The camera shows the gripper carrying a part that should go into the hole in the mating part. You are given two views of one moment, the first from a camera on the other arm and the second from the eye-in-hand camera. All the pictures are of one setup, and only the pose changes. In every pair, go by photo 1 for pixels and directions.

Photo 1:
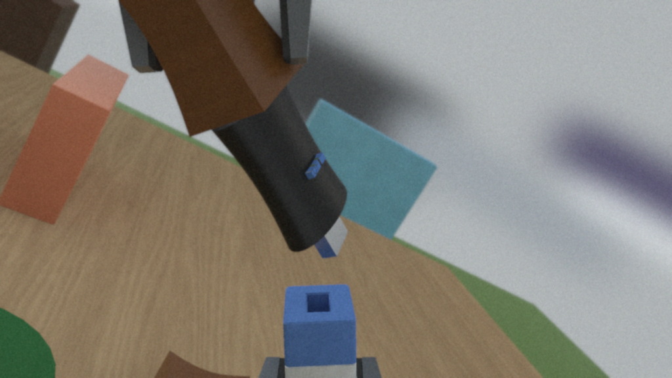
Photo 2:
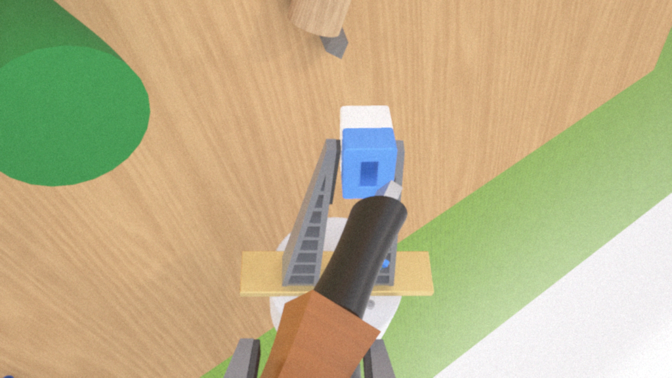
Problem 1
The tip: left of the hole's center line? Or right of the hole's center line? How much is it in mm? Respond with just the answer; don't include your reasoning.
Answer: right, 5 mm

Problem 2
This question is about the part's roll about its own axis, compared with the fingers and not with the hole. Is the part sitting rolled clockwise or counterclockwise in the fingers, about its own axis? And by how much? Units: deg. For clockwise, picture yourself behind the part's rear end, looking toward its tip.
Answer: clockwise, 24 degrees

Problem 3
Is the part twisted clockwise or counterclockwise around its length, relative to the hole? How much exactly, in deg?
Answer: clockwise, 27 degrees

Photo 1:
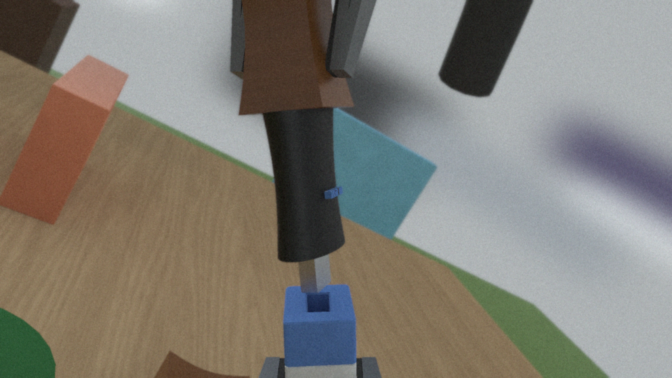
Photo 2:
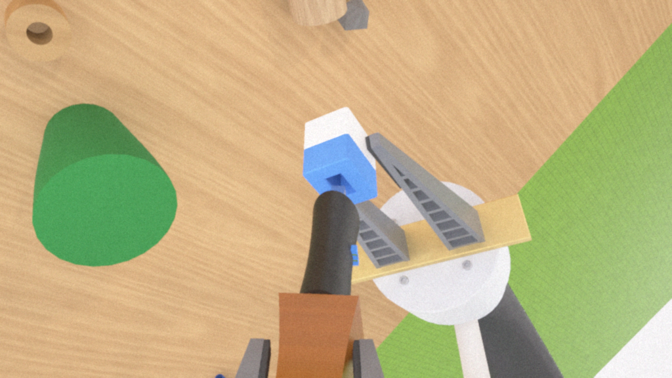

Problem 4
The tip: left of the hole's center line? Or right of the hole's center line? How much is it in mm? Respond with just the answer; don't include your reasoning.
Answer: 0 mm

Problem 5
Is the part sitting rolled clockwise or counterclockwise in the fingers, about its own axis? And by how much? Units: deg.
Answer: counterclockwise, 6 degrees

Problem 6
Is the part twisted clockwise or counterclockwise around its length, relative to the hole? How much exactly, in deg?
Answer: clockwise, 23 degrees

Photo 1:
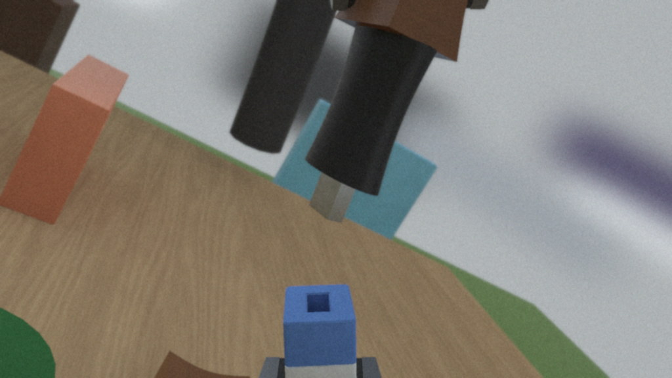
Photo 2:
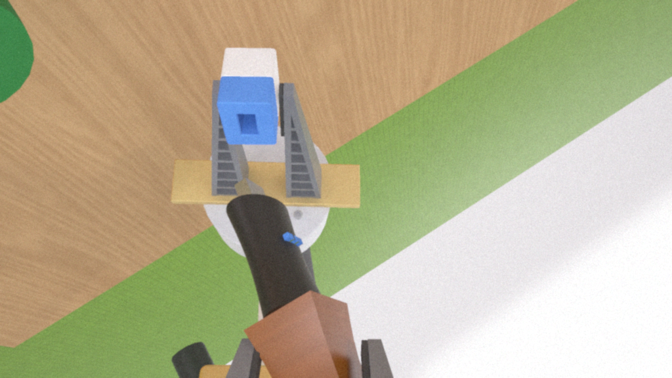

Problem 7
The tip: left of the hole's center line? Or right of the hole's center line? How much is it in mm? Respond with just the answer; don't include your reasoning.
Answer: right, 2 mm

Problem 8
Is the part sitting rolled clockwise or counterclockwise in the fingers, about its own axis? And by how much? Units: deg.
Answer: counterclockwise, 28 degrees

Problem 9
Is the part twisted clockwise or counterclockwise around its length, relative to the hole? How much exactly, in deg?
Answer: counterclockwise, 28 degrees
